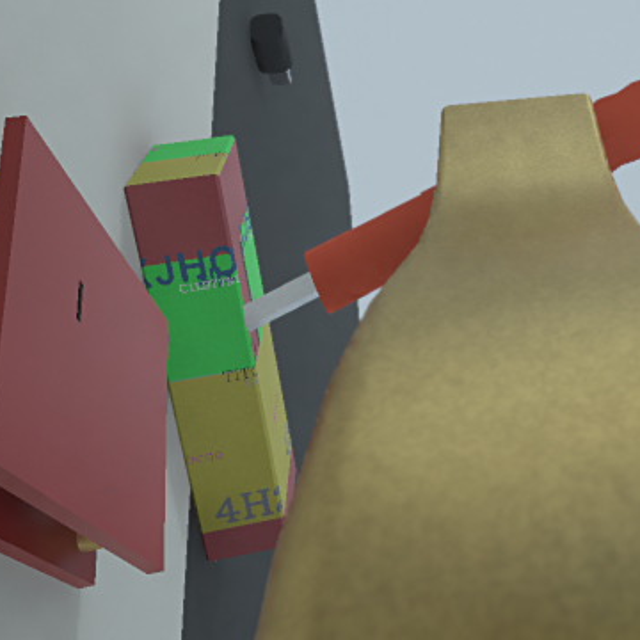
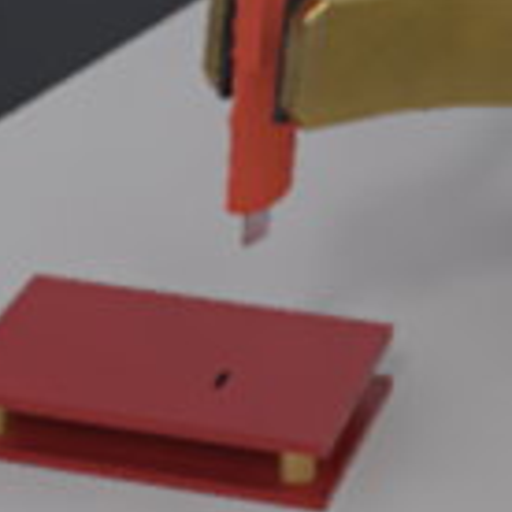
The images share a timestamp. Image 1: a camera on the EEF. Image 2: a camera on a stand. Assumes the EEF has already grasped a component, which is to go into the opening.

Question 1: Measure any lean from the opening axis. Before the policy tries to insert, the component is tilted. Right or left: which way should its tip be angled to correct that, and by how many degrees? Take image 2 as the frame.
Right, 4 degrees
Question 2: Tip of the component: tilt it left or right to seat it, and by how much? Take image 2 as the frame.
Right by 4°
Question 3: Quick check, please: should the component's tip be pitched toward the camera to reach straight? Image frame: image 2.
Yes
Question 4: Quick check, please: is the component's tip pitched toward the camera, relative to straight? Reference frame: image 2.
No
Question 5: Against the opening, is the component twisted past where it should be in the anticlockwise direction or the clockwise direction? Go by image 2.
clockwise
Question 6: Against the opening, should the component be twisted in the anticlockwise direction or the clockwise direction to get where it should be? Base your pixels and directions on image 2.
anticlockwise
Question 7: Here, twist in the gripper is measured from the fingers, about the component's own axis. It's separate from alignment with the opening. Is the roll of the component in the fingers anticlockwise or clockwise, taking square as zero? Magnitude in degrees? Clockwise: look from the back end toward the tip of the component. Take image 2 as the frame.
Unclear from this view: probably between 22° clockwise and 6° anticlockwise. A closer look or another angle would help.
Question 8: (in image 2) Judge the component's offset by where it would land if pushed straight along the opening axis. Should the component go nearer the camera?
Yes
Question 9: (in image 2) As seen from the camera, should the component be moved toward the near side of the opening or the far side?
near
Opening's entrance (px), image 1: [80, 301]
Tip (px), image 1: [245, 318]
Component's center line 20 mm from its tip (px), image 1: [414, 232]
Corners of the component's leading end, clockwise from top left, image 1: [242, 305], [245, 310], [249, 332], [246, 327]
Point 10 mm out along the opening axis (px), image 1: [175, 286]
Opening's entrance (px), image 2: [221, 379]
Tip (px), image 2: [255, 240]
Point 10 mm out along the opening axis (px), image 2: [220, 313]
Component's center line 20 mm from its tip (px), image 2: [264, 127]
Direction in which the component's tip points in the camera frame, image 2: [-0.08, 0.66, 0.75]
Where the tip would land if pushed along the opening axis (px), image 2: [255, 360]
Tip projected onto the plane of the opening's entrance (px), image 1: [66, 347]
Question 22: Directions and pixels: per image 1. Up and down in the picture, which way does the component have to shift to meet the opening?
Up
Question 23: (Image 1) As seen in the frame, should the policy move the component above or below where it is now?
Above
